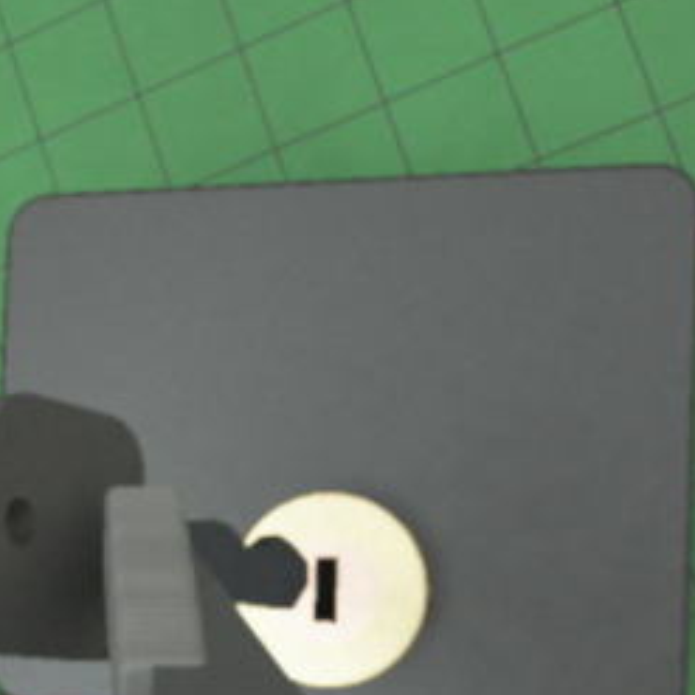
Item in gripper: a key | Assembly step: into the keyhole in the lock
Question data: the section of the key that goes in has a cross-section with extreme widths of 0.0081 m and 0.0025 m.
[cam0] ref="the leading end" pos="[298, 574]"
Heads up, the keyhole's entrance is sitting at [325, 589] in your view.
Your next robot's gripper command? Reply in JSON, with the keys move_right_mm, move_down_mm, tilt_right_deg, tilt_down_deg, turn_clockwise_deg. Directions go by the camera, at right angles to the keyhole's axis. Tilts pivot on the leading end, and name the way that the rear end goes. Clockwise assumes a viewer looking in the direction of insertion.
{"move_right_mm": -2.7, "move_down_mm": 0.7, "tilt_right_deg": 20, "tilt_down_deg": 3, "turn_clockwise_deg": 2}
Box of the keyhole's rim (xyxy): [312, 555, 339, 624]
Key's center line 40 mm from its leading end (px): [66, 534]
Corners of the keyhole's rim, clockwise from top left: [314, 555], [339, 556], [337, 624], [312, 623]
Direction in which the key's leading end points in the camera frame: [0.63, 0.09, 0.77]

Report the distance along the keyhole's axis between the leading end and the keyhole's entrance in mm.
Unclear from nearly end-on: probably 34 to 55 mm. A side view would settle it.
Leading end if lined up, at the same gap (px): [273, 581]
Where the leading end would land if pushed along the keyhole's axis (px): [346, 583]
